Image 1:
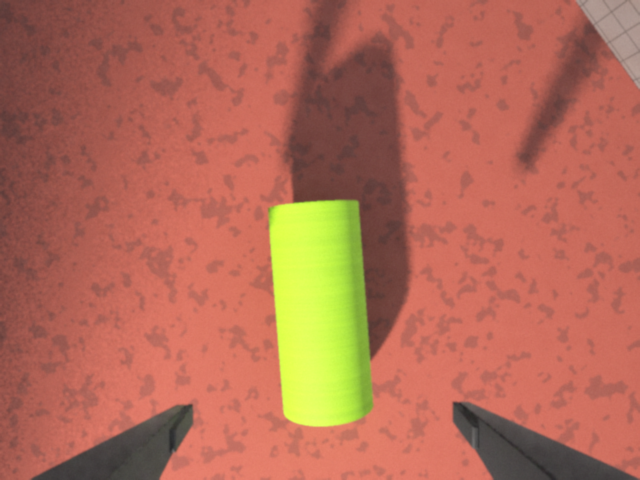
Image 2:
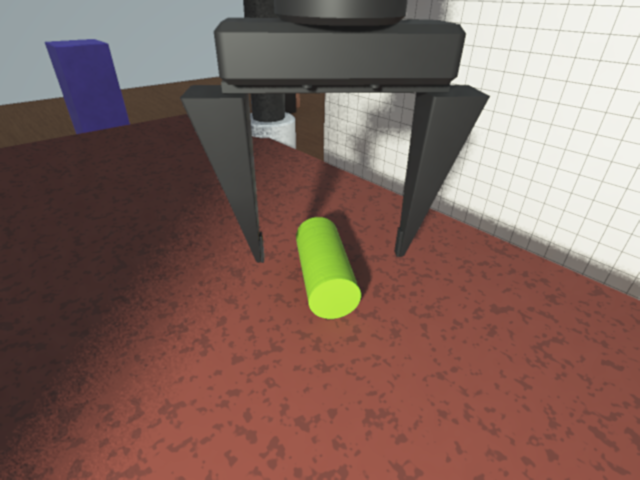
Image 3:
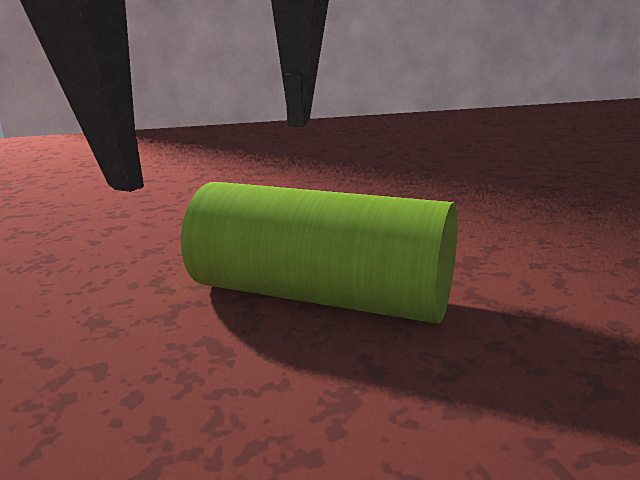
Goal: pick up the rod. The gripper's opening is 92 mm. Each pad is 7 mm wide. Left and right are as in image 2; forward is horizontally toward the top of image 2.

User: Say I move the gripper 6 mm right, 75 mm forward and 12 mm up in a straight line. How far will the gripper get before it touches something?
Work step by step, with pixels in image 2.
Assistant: Path of the gripper's tip: (330, 257) to (335, 193)
Height above the table: 50 mm to 62 mm
Nothing is in the way.
Answer: All the way
